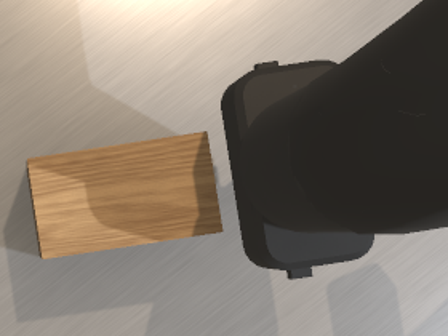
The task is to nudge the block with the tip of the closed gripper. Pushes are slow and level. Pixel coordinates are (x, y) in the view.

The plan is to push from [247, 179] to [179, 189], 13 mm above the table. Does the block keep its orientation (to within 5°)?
Yes
